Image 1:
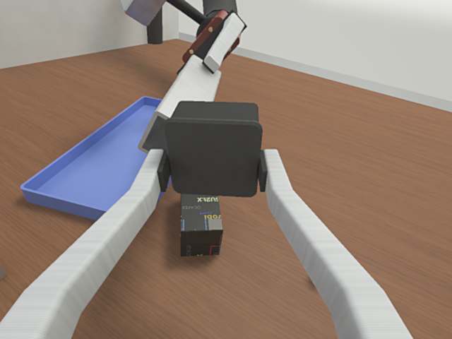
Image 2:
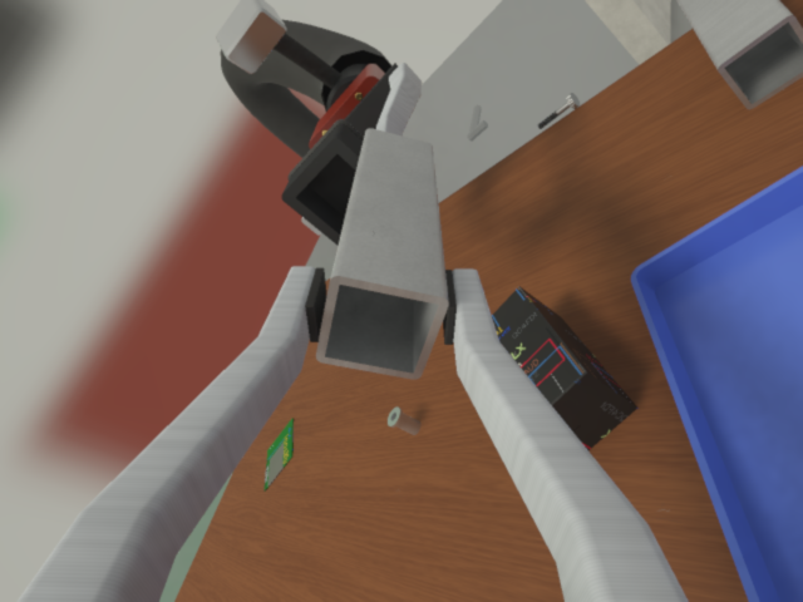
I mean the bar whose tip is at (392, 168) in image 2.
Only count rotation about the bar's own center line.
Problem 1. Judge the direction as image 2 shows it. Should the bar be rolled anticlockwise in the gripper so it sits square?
yes
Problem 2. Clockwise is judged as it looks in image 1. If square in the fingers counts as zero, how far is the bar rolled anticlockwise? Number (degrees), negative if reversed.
13
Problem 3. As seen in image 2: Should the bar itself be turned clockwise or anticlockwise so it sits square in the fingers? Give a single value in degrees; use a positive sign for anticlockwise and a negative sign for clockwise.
13
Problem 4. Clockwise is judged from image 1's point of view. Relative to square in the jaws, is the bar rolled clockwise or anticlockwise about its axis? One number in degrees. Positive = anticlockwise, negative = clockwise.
13
